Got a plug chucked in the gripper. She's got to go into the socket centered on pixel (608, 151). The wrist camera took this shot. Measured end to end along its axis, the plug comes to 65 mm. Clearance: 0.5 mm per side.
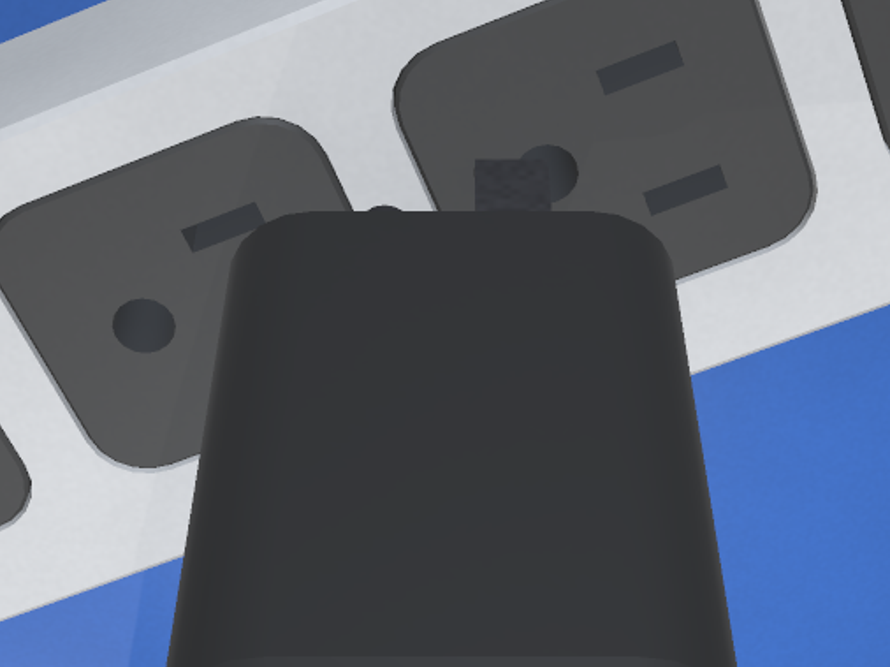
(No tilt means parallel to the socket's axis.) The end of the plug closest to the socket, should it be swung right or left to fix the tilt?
It should be swung left.
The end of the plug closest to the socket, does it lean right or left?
It leans right.
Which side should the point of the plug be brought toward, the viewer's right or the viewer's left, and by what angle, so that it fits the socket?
The viewer's left, 4.3°
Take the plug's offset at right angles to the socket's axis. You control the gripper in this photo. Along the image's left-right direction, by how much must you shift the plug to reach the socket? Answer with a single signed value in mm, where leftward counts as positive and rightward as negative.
-14.8 mm
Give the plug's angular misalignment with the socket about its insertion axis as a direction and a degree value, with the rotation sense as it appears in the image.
clockwise 21.4 deg
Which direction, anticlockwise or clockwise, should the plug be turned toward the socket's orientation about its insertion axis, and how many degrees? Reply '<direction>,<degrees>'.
anticlockwise,21.4
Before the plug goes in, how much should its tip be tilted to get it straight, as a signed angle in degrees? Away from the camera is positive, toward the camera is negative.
+8.0°
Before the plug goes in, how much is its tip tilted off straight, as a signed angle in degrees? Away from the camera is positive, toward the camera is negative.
-8.0°
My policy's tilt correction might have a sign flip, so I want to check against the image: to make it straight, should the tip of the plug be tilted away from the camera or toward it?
The tip should be tilted away from the camera.
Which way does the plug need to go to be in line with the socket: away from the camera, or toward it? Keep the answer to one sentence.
It needs to go toward the camera.
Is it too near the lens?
No
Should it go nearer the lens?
Yes
